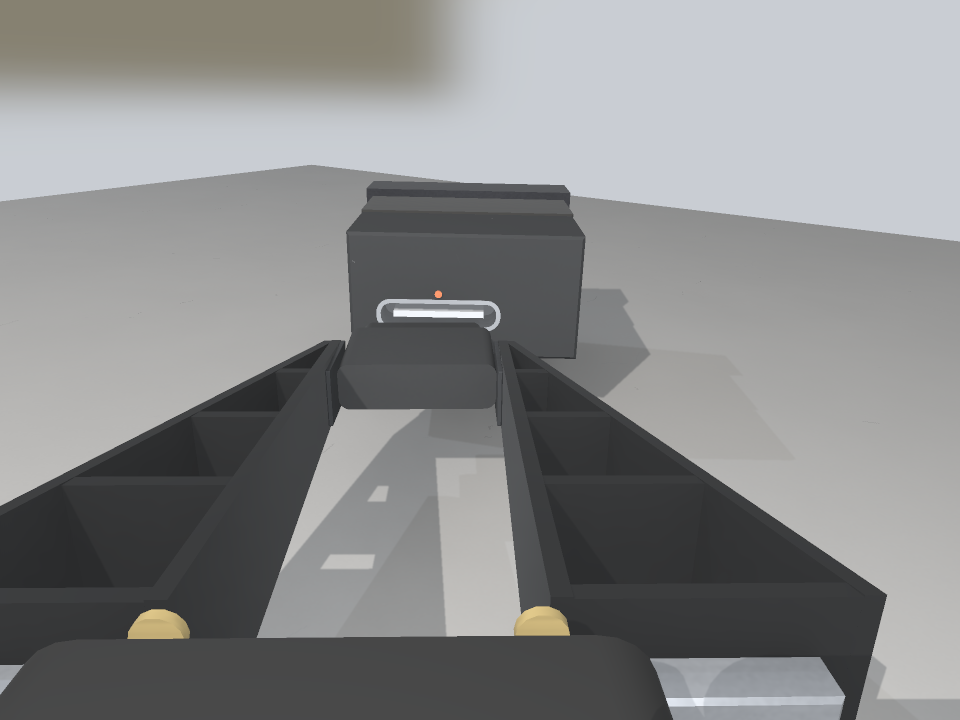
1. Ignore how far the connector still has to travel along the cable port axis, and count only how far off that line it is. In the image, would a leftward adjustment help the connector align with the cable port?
No
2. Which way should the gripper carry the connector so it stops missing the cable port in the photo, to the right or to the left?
It should carry it to the right.
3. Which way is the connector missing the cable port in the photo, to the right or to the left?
It's missing it to the left.
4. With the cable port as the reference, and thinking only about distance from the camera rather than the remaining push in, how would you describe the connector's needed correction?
Closer to the camera
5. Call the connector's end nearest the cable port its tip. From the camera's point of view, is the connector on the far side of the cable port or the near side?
The far side
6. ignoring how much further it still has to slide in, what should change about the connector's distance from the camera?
make it closer
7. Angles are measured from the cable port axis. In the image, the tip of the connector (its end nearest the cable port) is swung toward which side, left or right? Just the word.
left
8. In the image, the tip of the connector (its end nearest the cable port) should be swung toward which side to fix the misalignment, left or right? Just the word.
right
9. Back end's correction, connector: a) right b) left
b
